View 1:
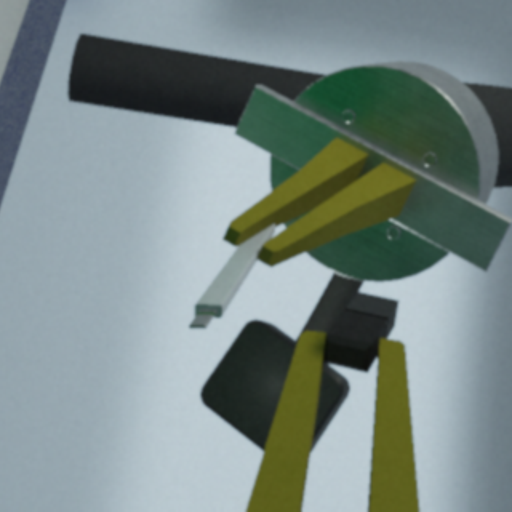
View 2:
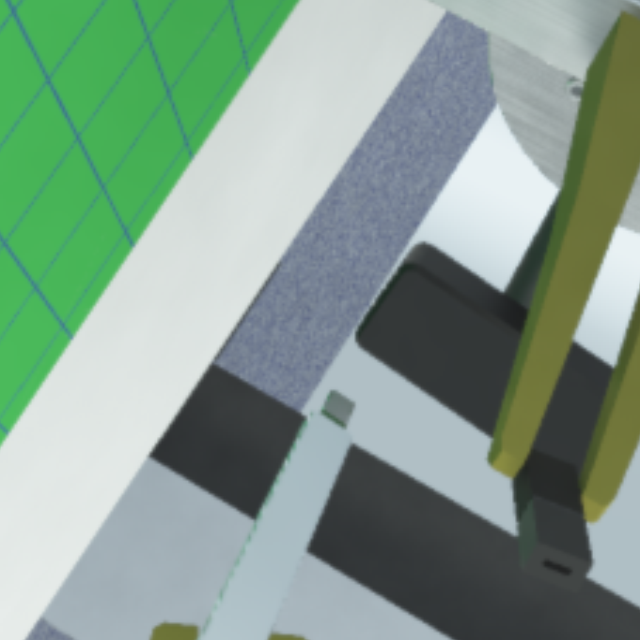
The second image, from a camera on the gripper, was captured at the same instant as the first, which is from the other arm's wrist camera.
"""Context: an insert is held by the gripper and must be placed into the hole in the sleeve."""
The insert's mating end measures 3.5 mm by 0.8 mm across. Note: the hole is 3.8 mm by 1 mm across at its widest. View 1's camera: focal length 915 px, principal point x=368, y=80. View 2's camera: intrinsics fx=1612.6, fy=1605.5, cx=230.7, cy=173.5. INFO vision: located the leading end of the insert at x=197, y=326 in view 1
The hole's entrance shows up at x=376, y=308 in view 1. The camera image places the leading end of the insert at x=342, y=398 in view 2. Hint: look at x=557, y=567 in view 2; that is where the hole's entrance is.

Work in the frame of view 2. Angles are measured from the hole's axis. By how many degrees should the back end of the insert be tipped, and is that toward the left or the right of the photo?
8.3°, toward the right.

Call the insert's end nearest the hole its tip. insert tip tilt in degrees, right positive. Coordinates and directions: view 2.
8.3

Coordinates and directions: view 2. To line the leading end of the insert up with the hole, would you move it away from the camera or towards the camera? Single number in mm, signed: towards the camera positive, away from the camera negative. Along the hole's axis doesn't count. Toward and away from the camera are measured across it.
-24.4

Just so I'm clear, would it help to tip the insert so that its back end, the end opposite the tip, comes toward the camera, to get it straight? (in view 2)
No

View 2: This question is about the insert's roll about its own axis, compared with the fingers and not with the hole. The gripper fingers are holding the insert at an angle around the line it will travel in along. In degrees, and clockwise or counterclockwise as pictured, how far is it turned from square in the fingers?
25.9 degrees, clockwise

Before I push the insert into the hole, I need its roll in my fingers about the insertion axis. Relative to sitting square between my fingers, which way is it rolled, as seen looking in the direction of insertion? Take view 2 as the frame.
Clockwise
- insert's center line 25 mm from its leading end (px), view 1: x=225, y=286
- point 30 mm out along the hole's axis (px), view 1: x=405, y=266
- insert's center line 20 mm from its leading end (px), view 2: x=307, y=475
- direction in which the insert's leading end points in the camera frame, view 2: [0.25, -0.29, 0.92]
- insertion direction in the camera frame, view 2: [0.10, -0.35, 0.93]
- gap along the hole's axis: 0.4 mm
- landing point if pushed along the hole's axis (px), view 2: x=343, y=396
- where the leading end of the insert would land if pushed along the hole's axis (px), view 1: x=196, y=327

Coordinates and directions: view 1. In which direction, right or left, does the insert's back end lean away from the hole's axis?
left

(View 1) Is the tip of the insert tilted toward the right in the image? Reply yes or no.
yes

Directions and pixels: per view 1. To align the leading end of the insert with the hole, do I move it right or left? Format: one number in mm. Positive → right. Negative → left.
34.3

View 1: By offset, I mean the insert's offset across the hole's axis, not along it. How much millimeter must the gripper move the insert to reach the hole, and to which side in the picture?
34.3 mm to the right
